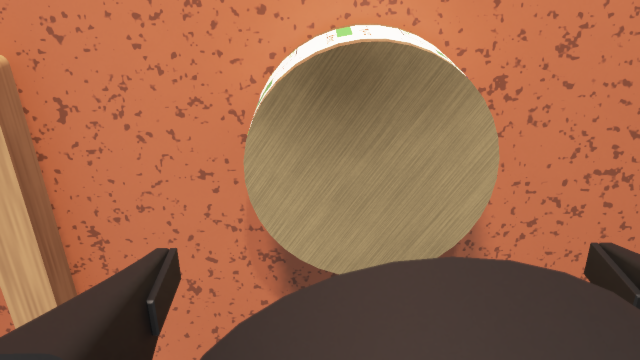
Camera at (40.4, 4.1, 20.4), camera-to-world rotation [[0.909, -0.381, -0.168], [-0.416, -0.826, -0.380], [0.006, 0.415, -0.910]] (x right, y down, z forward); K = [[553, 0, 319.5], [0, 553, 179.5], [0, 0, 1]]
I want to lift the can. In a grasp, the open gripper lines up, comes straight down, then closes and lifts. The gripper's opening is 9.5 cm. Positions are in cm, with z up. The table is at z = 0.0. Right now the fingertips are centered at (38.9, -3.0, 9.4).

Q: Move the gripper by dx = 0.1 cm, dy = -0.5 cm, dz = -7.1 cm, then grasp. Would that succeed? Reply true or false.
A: true
